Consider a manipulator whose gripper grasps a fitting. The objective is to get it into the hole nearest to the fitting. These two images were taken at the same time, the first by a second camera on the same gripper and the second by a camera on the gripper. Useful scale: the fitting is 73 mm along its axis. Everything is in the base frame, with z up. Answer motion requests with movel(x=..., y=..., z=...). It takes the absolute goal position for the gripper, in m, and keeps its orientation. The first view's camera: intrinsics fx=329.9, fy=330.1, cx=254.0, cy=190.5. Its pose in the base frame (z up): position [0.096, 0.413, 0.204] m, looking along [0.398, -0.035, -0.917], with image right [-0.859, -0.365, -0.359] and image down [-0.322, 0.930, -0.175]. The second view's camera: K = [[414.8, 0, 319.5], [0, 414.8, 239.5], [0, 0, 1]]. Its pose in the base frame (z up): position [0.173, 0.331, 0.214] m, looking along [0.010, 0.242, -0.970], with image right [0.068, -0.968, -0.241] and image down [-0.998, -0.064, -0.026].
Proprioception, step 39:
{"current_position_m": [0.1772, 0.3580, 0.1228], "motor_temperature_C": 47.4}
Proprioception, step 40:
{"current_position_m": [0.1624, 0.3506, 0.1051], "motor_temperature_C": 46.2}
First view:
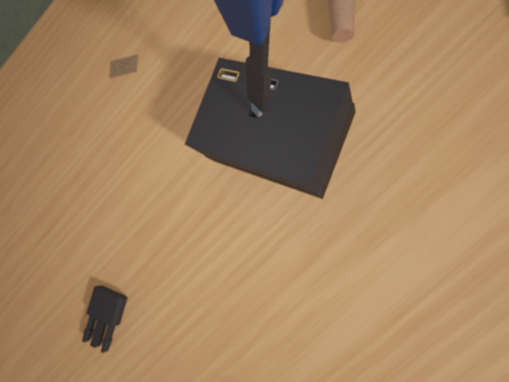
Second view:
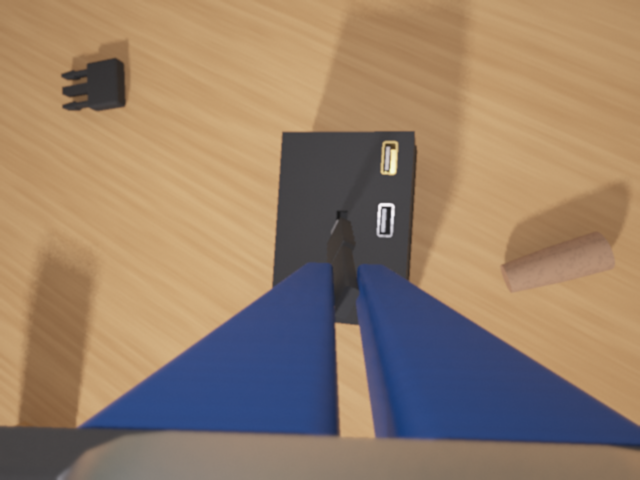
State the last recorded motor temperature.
46.2 C
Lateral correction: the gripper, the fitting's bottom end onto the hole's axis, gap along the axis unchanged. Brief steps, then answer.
Now at [0.1624, 0.3506, 0.1051]
Move by [0.0043, -0.0002, 0.0000]
x: 0.1624 + 0.0043 = 0.1667
y: 0.3506 - 0.0002 = 0.3504
z: 0.1051 + 0.0000 = 0.1051
=> movel(x=0.1667, y=0.3504, z=0.1051)
